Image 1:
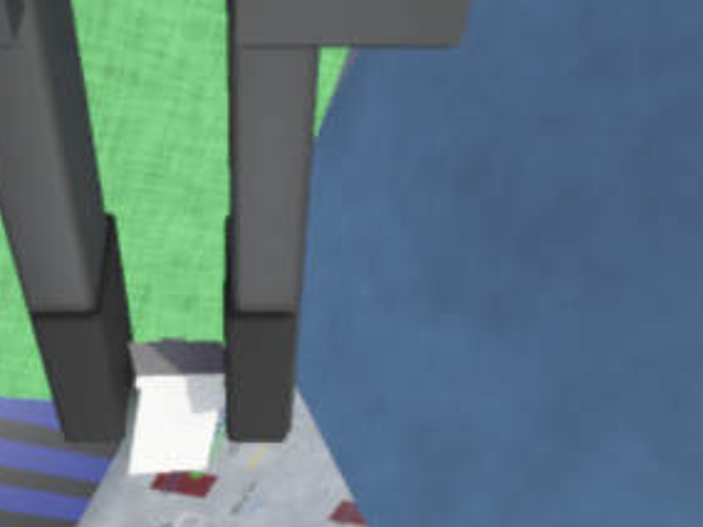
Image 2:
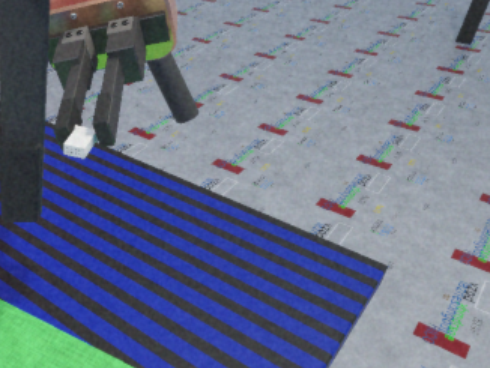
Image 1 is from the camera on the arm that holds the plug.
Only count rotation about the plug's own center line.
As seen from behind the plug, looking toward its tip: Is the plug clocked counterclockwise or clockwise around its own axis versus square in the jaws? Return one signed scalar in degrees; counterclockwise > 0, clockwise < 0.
15
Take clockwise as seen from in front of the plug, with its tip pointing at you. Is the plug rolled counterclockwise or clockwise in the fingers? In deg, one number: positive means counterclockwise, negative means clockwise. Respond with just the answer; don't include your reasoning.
-15
